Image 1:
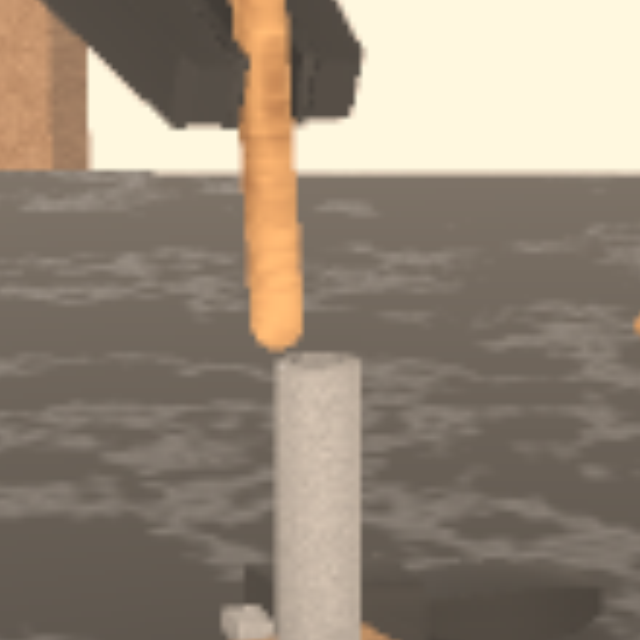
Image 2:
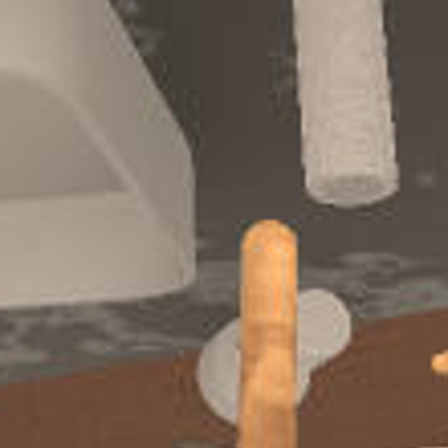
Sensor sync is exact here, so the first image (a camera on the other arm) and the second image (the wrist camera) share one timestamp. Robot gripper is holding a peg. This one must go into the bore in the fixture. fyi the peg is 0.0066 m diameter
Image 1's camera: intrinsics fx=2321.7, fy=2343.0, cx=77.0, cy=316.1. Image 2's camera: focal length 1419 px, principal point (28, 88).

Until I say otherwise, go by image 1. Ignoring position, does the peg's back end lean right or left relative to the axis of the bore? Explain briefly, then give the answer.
Tip at (278, 347)
30 mm back along its center line: (264, 106)
If it were straight, that would be at (277, 104)
The difference has a component of 12.4 px left
At about 8.23 px/mm, that's 12.4 / 8.23 = 1.5 mm
Its back end leans asin(1.5 / 30) = 3° that way, so its tip points right
=> left

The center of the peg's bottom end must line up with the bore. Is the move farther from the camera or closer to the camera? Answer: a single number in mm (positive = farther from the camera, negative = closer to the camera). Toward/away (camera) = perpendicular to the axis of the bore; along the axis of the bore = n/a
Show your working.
Image 1: tip at (278, 347), bore at (317, 360)
Image 2: tip at (270, 222), bore at (351, 189)
Let g be the gap along the axis, d the offset away from image 1's camera, and s the offset to the right in image 1
s ≈ -4.9 mm
In image 1 it looks 1.6 mm out along the axis: 0.98 g + 0.2 d = 1.6
In image 2 it looks -9.9 mm across the axis (right is positive): 0.84 d + 0.54 s = -9.9
Solving: g = 3.4 mm, d = -8.6 mm
=> +8.6

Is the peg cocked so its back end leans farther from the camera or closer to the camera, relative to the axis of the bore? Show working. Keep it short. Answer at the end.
If it were straight, the peg would be seen about 79° from end-on
It's seen about 76° from end-on
Its back end leans 79 - 76 = 3° closer to the camera, so its tip points farther from the camera
=> closer

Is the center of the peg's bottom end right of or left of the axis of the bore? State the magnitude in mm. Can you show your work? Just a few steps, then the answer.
Tip at (278, 347), bore at (317, 360)
Gap along the axis ≈ 3.4 mm
Pushed straight in, it lands at (278, 374)
Its miss has a component of 38.8 px left
Scale that way ≈ 7.95 px/mm
Offset = 38.8 / 7.95 = 4.9 mm
=> left, 4.9 mm

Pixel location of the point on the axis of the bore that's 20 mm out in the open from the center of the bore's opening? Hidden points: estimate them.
(317, 204)

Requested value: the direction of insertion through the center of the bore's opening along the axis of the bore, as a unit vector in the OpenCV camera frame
[0.02, 0.98, 0.18]

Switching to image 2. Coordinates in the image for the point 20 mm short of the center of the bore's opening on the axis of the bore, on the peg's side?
(364, 352)

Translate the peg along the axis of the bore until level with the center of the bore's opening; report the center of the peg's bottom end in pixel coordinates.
(269, 196)
